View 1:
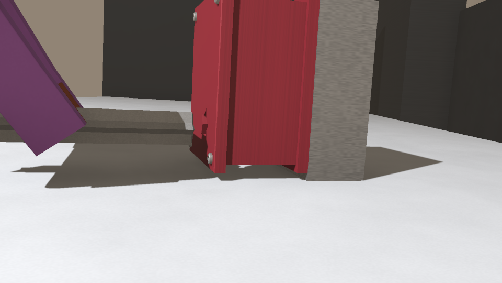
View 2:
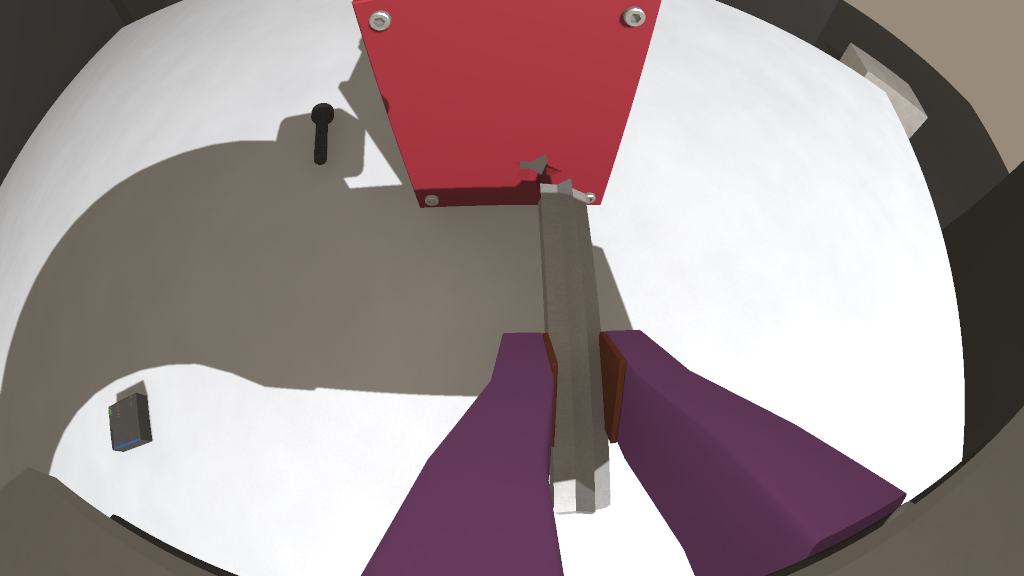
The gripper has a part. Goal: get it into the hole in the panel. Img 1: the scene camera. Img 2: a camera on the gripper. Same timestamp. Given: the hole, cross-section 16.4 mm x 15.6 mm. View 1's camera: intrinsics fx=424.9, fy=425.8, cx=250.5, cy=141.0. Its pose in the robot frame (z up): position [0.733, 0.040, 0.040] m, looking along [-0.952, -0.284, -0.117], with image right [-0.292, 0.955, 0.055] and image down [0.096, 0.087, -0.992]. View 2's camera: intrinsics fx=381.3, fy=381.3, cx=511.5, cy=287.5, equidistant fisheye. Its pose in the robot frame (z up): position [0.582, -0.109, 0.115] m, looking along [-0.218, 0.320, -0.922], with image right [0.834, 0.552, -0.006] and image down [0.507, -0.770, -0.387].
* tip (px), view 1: [192, 128]
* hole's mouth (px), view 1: [204, 124]
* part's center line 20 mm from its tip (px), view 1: [147, 126]
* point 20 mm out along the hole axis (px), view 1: [162, 123]
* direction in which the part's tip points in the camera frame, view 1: [0.95, 0.02, 0.30]
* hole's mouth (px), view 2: [535, 171]
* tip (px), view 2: [559, 191]
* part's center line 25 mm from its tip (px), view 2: [566, 264]
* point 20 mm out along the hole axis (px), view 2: [538, 224]
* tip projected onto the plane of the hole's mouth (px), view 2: [557, 173]
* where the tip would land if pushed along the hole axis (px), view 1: [207, 128]

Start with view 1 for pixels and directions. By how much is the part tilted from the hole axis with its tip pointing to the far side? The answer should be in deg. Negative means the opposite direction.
0

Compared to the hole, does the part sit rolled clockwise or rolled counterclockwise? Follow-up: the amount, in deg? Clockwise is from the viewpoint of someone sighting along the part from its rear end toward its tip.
clockwise, 1 degree

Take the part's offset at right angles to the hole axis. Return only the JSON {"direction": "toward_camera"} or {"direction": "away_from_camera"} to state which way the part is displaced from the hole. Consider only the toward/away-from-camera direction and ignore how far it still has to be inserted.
{"direction": "toward_camera"}

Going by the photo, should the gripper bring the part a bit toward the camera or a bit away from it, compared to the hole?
A bit away from the camera, 7 mm.

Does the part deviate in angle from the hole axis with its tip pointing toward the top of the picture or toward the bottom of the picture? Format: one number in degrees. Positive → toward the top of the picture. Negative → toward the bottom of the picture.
0

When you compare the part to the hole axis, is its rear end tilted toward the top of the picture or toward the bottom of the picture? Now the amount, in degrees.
0 degrees

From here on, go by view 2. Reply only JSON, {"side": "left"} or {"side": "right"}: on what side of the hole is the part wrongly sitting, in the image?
{"side": "right"}

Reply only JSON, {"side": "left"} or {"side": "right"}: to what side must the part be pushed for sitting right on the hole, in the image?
{"side": "left"}
